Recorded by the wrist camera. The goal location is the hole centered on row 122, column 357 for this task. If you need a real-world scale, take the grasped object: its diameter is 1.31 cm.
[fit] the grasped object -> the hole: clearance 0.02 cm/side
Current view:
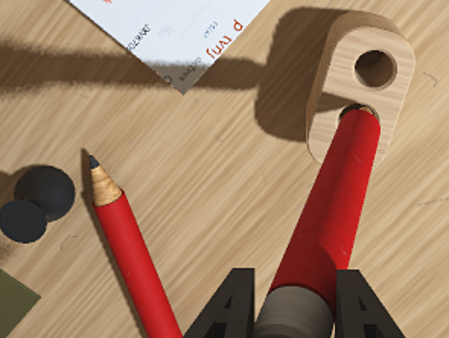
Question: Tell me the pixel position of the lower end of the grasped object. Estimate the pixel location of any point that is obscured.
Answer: [366, 107]
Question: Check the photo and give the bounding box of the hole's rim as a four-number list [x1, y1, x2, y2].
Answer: [338, 104, 376, 140]
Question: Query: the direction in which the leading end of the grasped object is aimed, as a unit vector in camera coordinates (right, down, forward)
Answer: [0.23, -0.25, 0.94]
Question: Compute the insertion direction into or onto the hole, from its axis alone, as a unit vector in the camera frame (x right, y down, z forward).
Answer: [0.01, -0.25, 0.97]
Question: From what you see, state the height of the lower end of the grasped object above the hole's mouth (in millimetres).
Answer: 3.4 mm
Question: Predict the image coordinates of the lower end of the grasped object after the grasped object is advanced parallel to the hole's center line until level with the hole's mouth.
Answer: [365, 103]
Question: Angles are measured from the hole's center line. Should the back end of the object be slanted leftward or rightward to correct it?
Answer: It should be slanted rightward.
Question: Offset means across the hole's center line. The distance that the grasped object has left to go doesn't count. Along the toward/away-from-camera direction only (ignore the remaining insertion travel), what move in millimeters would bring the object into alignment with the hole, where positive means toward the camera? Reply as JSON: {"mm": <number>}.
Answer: {"mm": -6.2}
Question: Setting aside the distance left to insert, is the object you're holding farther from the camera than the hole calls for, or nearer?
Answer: Nearer
